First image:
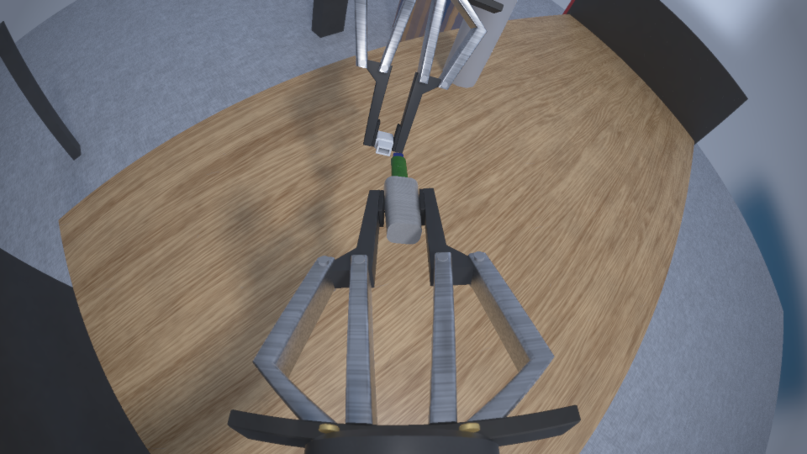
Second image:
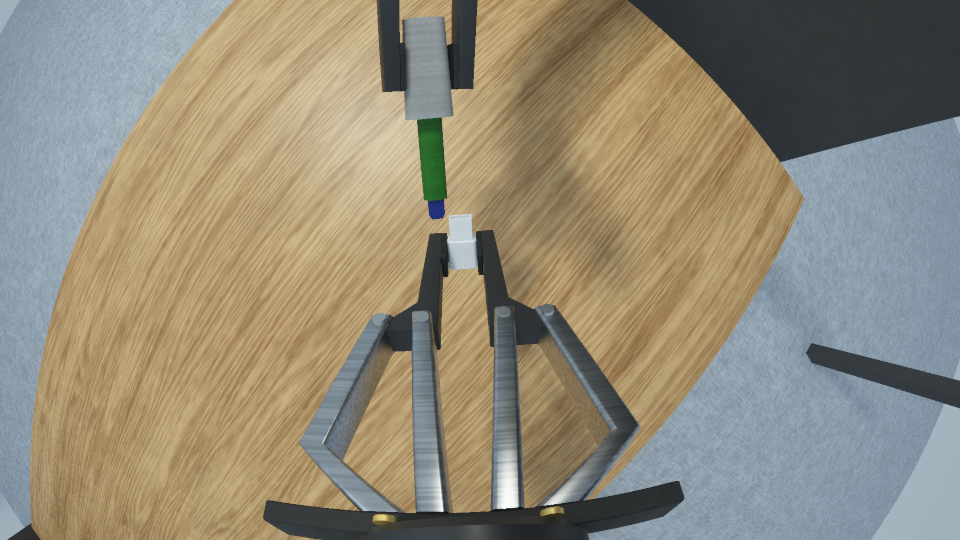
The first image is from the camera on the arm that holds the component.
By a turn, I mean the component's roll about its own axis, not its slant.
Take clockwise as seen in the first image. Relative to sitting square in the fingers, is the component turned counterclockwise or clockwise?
clockwise
